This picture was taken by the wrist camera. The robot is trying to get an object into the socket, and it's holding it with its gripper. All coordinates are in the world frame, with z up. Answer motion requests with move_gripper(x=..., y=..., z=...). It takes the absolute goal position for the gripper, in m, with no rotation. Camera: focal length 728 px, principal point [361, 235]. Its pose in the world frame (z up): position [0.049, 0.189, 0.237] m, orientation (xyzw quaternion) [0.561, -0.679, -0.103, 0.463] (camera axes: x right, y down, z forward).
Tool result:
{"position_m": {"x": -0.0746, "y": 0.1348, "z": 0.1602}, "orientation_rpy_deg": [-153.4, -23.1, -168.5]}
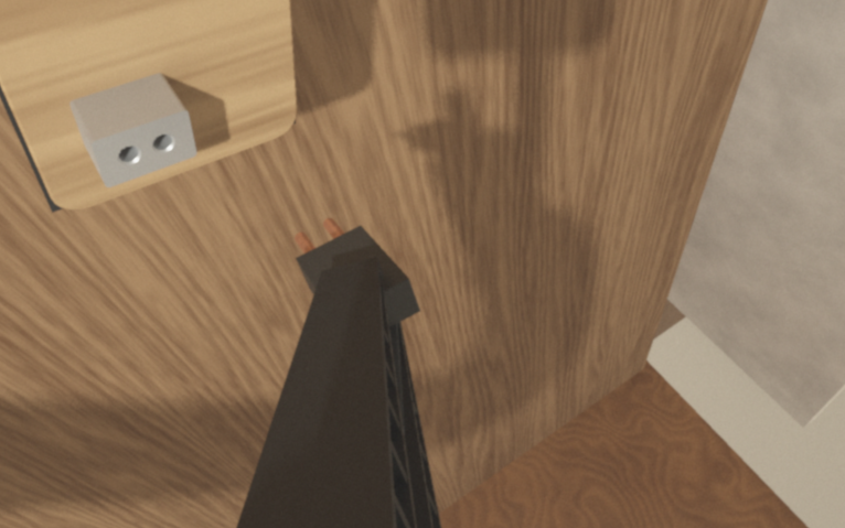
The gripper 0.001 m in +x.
move_gripper(x=-0.0736, y=0.1348, z=0.1602)
